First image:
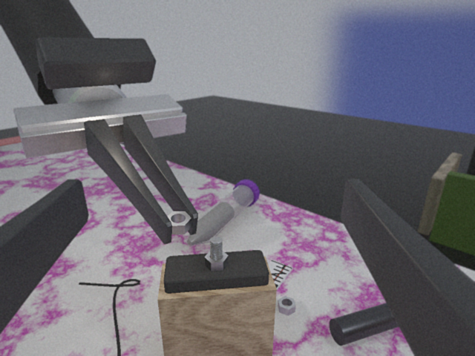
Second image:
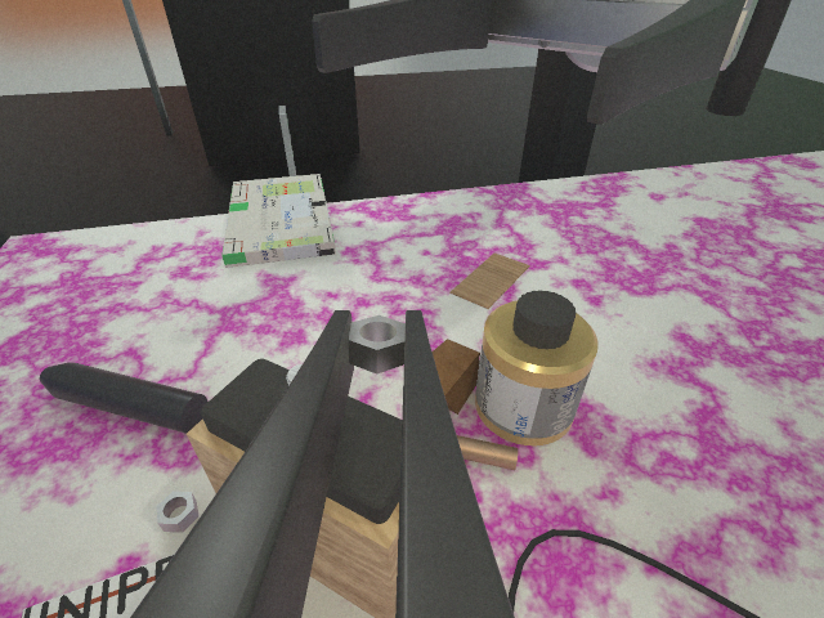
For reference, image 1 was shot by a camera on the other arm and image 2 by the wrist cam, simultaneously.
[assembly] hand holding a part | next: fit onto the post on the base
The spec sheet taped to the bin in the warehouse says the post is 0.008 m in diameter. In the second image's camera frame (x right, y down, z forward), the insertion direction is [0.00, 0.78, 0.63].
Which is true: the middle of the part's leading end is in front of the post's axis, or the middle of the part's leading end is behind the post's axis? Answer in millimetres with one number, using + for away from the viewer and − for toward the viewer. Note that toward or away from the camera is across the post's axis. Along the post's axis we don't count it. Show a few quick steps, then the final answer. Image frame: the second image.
The second image: bottom at x=377, y=355, post at x=301, y=373
The first image: bottom at x=178, y=227, post at x=216, y=239
Let g be the gap along the axis, d the offset away from the second image's camera, and s the offset to the right in the second image
s ≈ 19.3 mm
In the second image it looks -0.1 mm out along the axis: 0.71 g + 0.7 d - 0.08 s = -0.1
In the first image it looks 7.7 mm out along the axis: 0.83 g - 0.4 d - 0.38 s = 7.7
Solving: g = 12.8 mm, d = -11.0 mm
=> -11.0
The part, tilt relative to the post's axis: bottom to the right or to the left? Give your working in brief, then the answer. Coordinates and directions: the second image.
Bottom at x=377, y=355
10 mm back along its center line: x=378, y=319
If it were straight, that would be at x=375, y=323
The difference has a component of 3.4 px to the right
At about 4.45 px/mm, that's 3.4 / 4.45 = 0.8 mm
Its top leans asin(0.8 / 10) = 5° that way, so its bottom points to the left
=> left
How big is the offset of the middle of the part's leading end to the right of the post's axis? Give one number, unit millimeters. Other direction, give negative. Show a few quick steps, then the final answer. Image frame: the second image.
Bottom at x=377, y=355, post at x=301, y=373
Gap along the axis ≈ 12.9 mm
Pushed straight on, it lands at x=380, y=392
Its miss has a component of 75.4 px to the right
Scale that way ≈ 3.91 px/mm
Offset = 75.4 / 3.91 = 19.3 mm
=> +19.3
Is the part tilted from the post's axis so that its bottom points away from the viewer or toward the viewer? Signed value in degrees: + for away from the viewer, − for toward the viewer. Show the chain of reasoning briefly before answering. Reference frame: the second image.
Bottom at x=377, y=355
10 mm back along its center line: x=378, y=319
If it were straight, that would be at x=375, y=323
The difference has a component of 4.1 px away from the viewer
At about 2.91 px/mm, that's 4.1 / 2.91 = 1.4 mm
Its top leans asin(1.4 / 10) = 8° that way, so its bottom points toward the viewer
=> -8
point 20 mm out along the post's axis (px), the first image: x=215, y=211
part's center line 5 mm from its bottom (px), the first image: x=178, y=220
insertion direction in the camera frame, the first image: [0.00, 0.92, 0.39]
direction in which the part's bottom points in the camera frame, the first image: [-0.06, 0.85, 0.52]
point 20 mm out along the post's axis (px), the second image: x=288, y=315
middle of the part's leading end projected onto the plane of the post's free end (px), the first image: x=179, y=246
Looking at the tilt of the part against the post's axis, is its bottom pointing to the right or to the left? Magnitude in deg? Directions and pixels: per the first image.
left, 2 degrees
